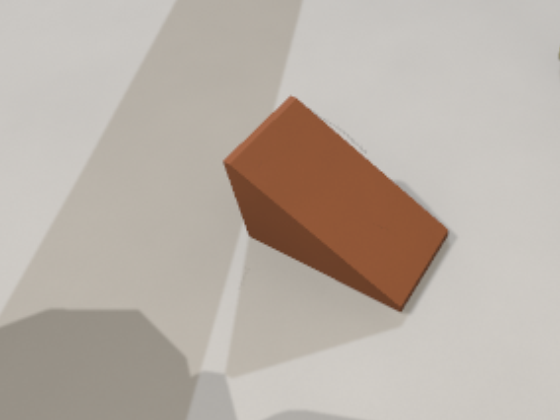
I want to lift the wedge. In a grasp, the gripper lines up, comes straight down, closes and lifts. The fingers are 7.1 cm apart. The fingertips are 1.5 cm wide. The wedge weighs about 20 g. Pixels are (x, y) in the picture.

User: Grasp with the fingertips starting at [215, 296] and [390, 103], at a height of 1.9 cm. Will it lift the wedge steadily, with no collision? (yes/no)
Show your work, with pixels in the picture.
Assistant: Way in: clear.
The fingers overlap it by 0.8 cm from their tips.
Width at the pads: 2.5 cm
Once gripped, the pads press on it head-on.
Weight: about 20 g
Center of mass: [324, 202], 0.2 cm horizontally from the middle of where it's gripped
The pads can hold that.
Answer: yes
